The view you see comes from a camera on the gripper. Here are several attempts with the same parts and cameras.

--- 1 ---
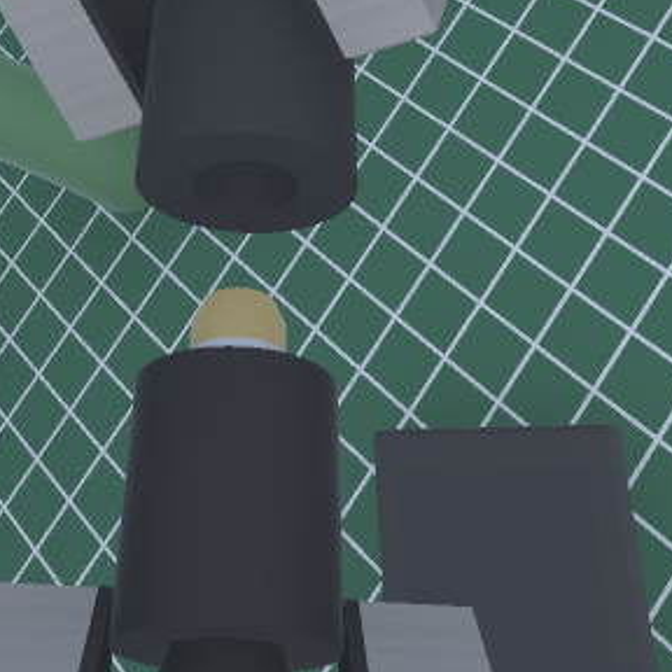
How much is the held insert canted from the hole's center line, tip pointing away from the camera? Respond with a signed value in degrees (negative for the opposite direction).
5.1
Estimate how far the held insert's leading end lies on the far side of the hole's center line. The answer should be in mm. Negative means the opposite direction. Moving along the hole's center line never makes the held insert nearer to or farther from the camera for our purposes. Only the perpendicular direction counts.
17.1
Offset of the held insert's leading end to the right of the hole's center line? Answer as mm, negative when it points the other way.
-0.1
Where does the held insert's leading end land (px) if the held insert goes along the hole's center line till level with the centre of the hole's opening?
(242, 248)

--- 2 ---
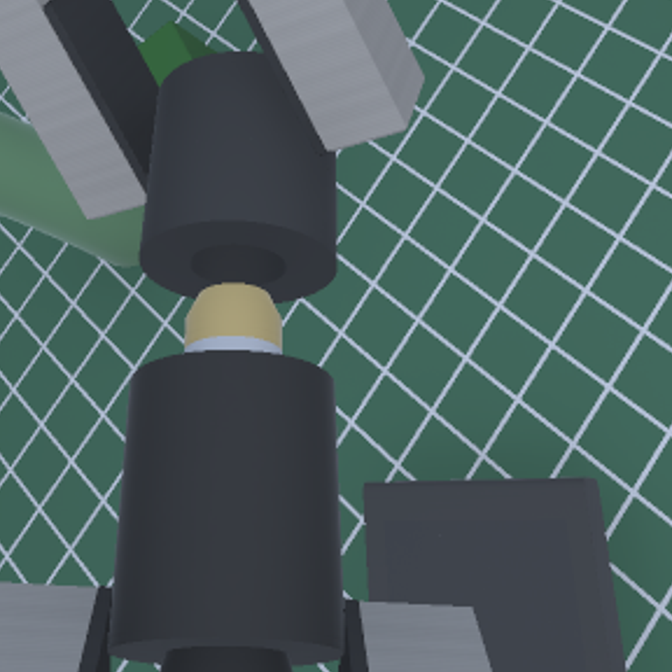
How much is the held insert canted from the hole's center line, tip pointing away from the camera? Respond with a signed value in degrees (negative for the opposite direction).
-0.7
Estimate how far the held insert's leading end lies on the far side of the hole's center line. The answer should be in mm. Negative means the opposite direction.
-4.3
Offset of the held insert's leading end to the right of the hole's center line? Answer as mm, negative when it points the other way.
-0.3
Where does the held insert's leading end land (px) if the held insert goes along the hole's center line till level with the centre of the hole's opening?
(236, 250)

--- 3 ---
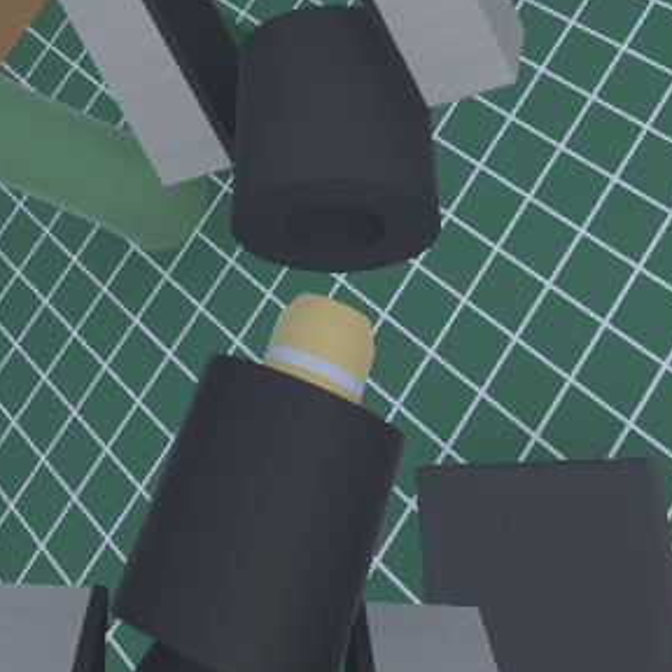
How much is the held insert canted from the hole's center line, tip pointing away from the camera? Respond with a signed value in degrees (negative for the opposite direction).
-7.8
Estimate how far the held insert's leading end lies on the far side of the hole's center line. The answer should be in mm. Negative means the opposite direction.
0.3
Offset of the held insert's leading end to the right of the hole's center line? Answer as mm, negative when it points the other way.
-0.2
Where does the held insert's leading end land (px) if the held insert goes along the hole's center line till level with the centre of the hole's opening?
(333, 230)
